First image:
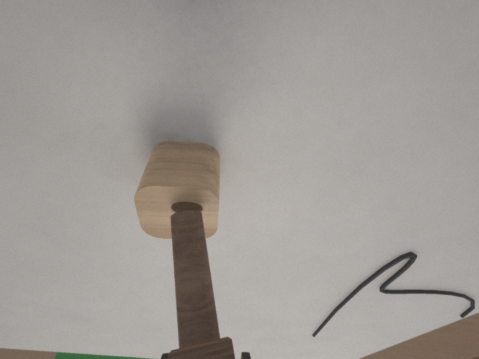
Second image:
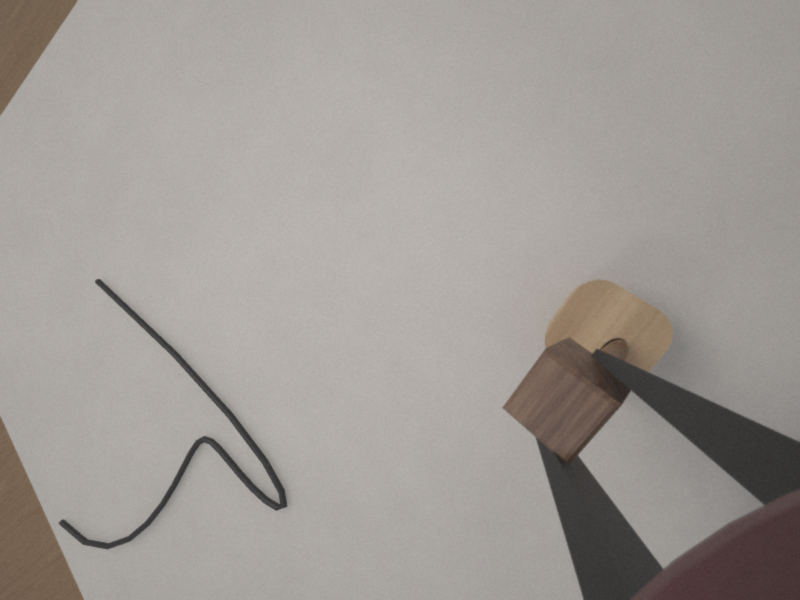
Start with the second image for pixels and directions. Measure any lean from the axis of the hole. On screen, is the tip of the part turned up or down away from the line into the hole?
up

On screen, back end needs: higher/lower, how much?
Higher, 3°

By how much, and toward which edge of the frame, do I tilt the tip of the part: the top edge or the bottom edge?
3° toward the bottom edge

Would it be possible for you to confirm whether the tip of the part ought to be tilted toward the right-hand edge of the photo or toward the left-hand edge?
It ought to be tilted toward the left-hand edge.

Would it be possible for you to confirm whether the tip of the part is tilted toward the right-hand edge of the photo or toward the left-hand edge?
It is tilted toward the right-hand edge.

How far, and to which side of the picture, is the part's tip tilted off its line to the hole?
16° to the right
